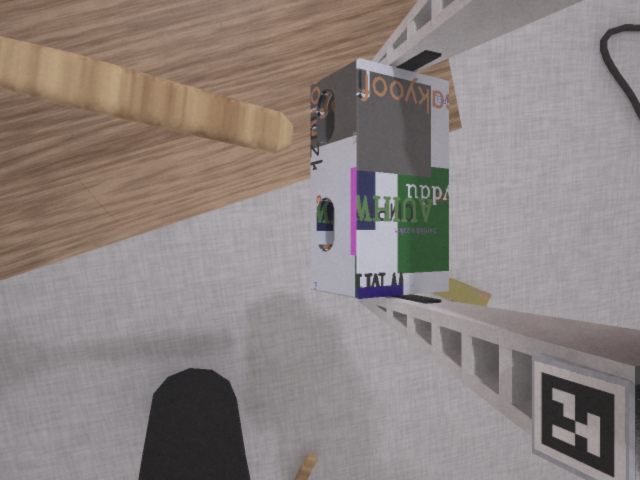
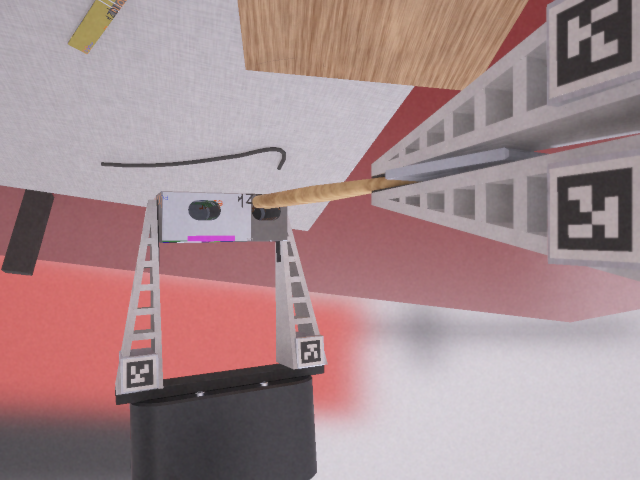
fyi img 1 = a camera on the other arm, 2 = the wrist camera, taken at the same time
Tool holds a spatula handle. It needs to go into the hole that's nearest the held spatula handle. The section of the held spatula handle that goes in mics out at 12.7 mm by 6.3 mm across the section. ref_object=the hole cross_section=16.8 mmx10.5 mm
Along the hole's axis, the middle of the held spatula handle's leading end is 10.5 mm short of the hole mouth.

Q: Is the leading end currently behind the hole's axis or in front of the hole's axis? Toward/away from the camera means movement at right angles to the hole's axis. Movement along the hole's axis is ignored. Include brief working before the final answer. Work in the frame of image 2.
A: Image 2: leading end at [260, 202], hole at [266, 211]
Image 1: leading end at [289, 136], hole at [325, 116]
Let g be the gap along the axis, d the offset away from image 2's camera, and s the offset downward in image 2
s ≈ -5.0 mm
In image 2 it looks -2.3 mm out along the axis: 0.32 g + 0.95 d + 0.03 s = -2.3
In image 1 it looks 9.9 mm out along the axis: 0.85 g + 0.25 d - 0.46 s = 9.9
Solving: g = 10.7 mm, d = -5.9 mm
Answer: in front

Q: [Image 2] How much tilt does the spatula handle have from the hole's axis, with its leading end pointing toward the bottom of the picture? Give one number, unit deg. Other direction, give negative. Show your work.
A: Leading end at [260, 202]
50 mm back along its center line: [308, 195]
If it were straight, that would be at [296, 194]
The difference has a component of 2.3 px toward the bottom of the picture
At about 2.35 px/mm, that's 2.3 / 2.35 = 1.0 mm
Its rear end leans asin(1.0 / 50) = 1° that way, so its leading end points toward the top of the picture
Answer: -1

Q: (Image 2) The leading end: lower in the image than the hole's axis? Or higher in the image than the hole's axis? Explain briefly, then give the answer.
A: Leading end at [260, 202], hole at [266, 211]
Gap along the axis ≈ 10.5 mm
Pushed straight in, it lands at [254, 203]
Its miss has a component of 9.2 px toward the top of the picture
Scale that way ≈ 1.83 px/mm
Offset = 9.2 / 1.83 = 5.0 mm
Answer: higher

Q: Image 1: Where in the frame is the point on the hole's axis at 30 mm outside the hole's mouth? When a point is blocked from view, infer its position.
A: [233, 100]

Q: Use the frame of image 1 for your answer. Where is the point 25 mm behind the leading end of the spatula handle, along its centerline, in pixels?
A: [209, 115]

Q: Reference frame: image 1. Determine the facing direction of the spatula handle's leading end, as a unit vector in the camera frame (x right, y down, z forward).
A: [0.85, 0.11, 0.52]

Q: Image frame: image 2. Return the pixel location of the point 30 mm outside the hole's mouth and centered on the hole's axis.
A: [286, 208]

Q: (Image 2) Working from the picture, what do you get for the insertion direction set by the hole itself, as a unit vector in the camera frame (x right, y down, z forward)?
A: [-0.42, 0.00, 0.91]

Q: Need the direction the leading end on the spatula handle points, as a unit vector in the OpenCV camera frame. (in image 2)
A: [-0.52, 0.00, 0.85]

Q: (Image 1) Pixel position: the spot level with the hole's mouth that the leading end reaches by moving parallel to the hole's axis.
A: [318, 140]

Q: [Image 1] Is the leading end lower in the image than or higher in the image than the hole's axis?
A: lower

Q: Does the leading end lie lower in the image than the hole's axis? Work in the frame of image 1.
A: yes

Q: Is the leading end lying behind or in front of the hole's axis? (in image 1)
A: behind

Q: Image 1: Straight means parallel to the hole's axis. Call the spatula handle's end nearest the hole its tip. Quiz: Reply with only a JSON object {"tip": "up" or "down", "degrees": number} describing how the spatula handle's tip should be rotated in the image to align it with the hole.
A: {"tip": "up", "degrees": 6}

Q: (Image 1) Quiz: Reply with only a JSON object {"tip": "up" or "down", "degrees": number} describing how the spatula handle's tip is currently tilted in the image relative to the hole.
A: {"tip": "down", "degrees": 6}
